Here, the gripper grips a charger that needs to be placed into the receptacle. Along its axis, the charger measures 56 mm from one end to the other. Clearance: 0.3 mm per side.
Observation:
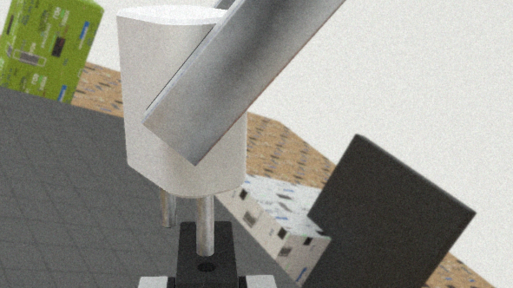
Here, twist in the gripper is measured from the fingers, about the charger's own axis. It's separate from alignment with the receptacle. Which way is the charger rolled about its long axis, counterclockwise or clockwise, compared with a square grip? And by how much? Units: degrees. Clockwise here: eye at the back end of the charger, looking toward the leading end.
counterclockwise, 31.5 deg
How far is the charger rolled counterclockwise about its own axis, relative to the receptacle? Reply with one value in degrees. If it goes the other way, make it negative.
31.5
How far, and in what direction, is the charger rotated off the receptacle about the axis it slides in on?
31.5 degrees counterclockwise
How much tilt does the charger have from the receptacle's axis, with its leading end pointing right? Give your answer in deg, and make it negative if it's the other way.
-0.1
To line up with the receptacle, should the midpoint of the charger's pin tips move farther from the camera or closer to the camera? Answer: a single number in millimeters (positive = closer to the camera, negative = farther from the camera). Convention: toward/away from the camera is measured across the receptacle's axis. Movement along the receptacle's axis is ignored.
0
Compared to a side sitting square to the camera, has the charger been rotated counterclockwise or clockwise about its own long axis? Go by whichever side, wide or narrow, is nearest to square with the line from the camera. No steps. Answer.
counterclockwise
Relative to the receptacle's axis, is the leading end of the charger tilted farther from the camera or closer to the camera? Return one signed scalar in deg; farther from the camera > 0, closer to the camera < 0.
0.6
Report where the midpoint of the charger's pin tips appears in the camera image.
(186, 238)
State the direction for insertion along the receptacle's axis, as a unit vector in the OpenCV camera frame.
[0.02, 0.90, 0.43]
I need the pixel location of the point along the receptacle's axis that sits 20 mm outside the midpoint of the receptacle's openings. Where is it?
(205, 178)
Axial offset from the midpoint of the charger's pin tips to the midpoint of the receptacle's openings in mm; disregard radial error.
3 mm
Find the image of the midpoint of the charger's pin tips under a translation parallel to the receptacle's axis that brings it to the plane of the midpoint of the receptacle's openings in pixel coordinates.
(186, 249)
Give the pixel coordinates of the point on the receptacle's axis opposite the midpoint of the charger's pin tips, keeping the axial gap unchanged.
(206, 238)
